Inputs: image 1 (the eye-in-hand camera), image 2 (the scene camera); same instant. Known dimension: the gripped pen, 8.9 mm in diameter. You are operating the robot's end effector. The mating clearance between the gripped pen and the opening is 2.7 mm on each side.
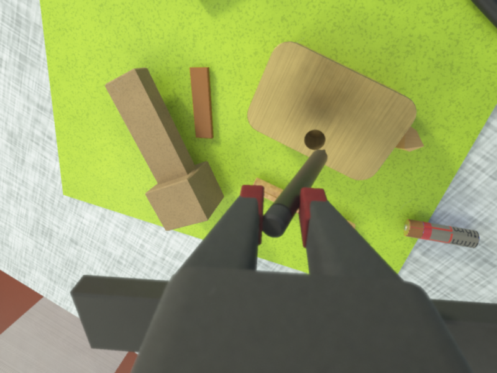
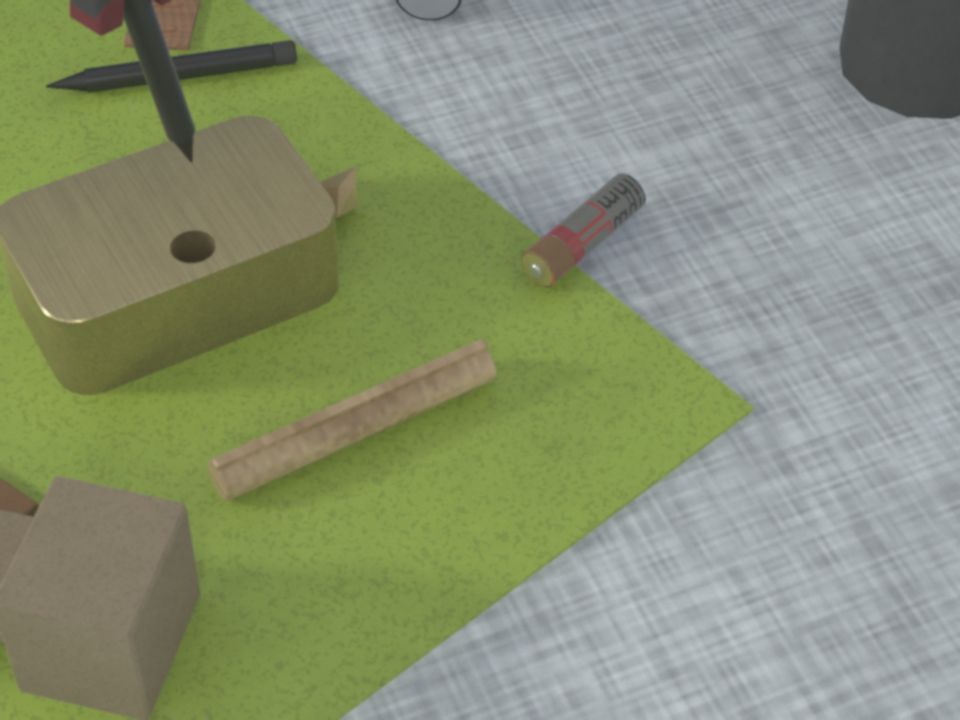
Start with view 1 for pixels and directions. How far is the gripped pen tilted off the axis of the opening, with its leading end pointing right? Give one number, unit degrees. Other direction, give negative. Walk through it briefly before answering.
Leading end at (324, 150)
50 mm back along its center line: (302, 181)
If it were straight, that would be at (323, 185)
The difference has a component of 20.8 px left
At about 2.33 px/mm, that's 20.8 / 2.33 = 8.9 mm
Its back end leans asin(8.9 / 50) = 10° that way, so its leading end points right
=> 10
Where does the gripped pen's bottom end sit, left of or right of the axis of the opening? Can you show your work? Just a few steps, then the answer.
Leading end at (324, 150), opening at (314, 139)
Gap along the axis ≈ 30.1 mm
Pushed straight in, it lands at (324, 136)
Its miss has a component of 9.8 px right
Scale that way ≈ 1.51 px/mm
Offset = 9.8 / 1.51 = 6.5 mm
=> right
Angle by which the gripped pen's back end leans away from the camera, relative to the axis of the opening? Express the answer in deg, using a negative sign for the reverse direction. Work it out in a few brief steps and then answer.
Leading end at (324, 150)
50 mm back along its center line: (302, 181)
If it were straight, that would be at (323, 185)
The difference has a component of 1.2 px toward the camera
At about 2.08 px/mm, that's 1.2 / 2.08 = 0.6 mm
Its back end leans asin(0.6 / 50) = 1° that way, so its leading end points away from the camera
=> -1
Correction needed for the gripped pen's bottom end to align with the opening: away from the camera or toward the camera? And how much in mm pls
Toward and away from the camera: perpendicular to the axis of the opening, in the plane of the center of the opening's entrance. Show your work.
View 1: leading end at (324, 150), opening at (314, 139)
View 2: leading end at (191, 161), opening at (192, 246)
Let g be the gap along the axis, d the offset away from view 1's camera, and s the offset to the right in view 1
s ≈ 6.5 mm
In view 1 it looks 5.3 mm out along the axis: 0.27 g + 0.96 d - 0.06 s = 5.3
In view 2 it looks 25.6 mm out along the axis: 0.7 g - 0.52 d + 0.49 s = 25.6
Solving: g = 30.1 mm, d = -2.5 mm
=> away, 2.5 mm
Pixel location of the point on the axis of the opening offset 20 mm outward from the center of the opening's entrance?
(313, 148)
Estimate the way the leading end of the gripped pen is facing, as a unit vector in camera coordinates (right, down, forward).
[0.41, -0.38, 0.83]
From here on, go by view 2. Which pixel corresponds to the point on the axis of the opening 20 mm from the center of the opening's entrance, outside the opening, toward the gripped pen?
(186, 201)
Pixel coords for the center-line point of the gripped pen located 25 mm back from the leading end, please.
(172, 107)
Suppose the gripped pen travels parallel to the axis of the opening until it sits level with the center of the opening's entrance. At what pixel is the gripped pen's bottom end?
(200, 231)
